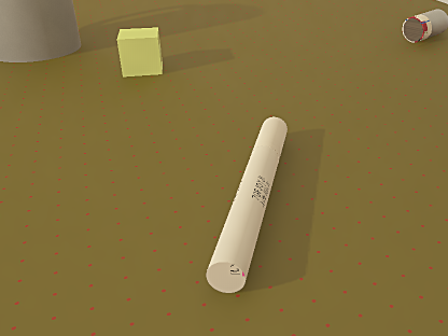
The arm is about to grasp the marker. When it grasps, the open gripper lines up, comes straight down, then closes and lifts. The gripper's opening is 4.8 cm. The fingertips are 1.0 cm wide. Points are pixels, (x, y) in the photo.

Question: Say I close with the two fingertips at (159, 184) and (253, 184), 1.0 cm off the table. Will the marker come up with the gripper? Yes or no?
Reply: No
